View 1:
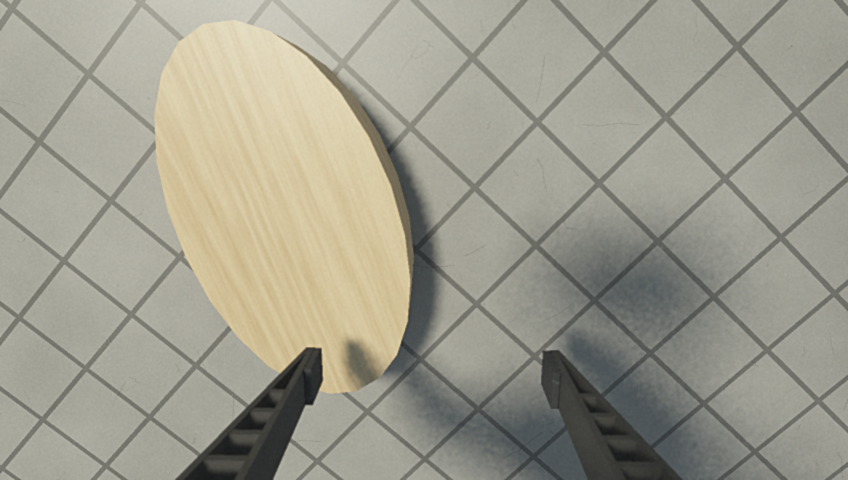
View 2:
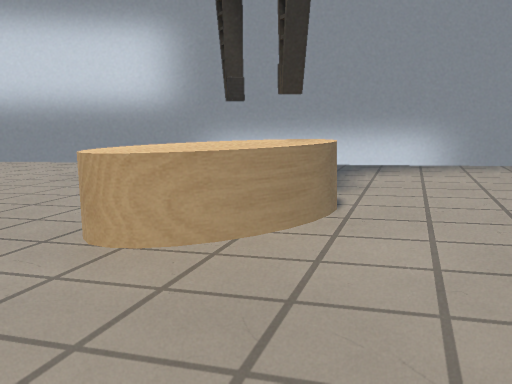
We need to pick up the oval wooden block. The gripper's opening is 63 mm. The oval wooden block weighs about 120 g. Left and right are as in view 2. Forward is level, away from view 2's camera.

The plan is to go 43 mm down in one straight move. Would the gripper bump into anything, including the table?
Yes.
